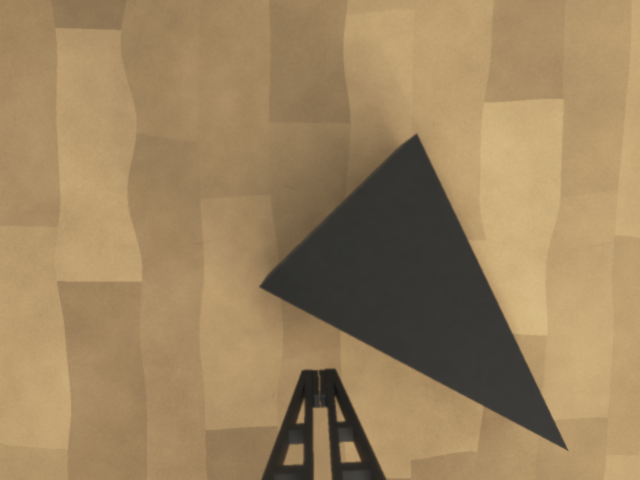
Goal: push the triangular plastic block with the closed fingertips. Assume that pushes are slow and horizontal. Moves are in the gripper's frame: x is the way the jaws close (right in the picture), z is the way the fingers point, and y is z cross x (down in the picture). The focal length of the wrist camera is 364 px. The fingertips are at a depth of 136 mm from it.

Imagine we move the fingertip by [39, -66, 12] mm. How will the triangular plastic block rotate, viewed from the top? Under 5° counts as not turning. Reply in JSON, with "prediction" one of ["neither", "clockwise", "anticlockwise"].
{"prediction": "clockwise"}

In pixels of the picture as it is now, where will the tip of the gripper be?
[419, 190]

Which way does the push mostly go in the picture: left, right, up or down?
up

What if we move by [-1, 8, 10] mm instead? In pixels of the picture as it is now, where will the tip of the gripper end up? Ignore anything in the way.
[317, 378]

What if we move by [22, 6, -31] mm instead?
[397, 457]

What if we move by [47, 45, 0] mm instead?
[438, 464]

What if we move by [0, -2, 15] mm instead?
[317, 347]
